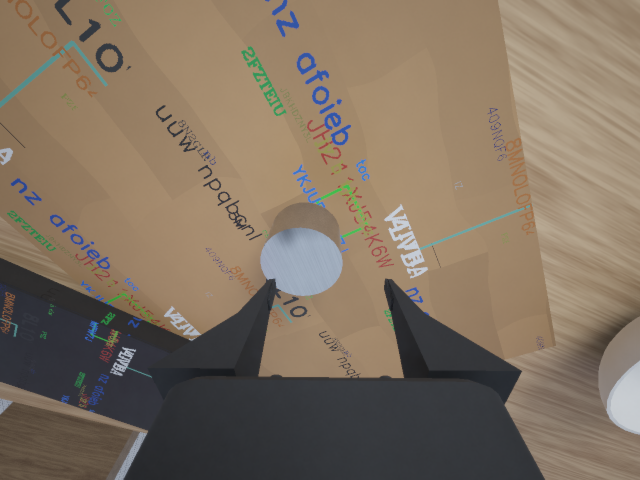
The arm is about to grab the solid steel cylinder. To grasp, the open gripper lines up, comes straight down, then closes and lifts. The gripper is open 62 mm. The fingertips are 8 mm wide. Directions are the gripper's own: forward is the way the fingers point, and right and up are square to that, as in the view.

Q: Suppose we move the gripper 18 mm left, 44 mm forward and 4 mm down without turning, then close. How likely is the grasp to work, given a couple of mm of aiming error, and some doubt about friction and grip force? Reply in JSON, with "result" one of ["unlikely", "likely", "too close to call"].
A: {"result": "likely"}

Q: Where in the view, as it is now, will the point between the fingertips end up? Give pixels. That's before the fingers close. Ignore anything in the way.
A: (304, 249)

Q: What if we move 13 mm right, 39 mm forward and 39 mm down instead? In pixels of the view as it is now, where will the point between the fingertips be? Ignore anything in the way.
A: (347, 291)
